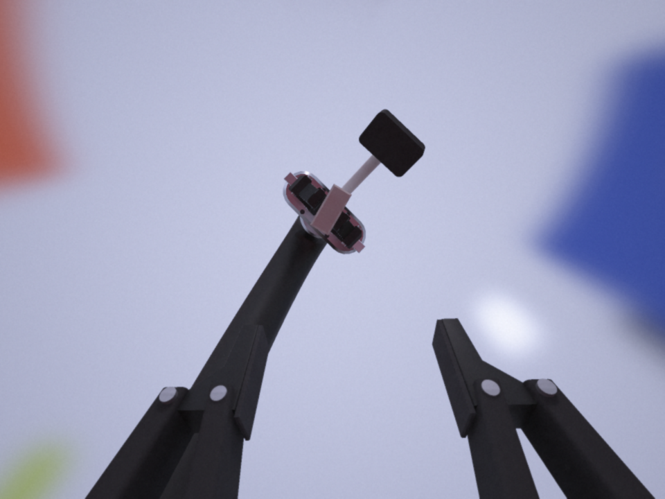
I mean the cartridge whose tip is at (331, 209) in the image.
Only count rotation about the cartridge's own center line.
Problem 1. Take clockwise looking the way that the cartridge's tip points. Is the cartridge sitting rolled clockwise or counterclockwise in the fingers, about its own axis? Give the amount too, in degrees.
clockwise, 14°

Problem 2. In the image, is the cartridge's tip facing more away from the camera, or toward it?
toward

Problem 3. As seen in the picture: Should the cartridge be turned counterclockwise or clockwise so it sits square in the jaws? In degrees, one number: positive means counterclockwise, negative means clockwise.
-14
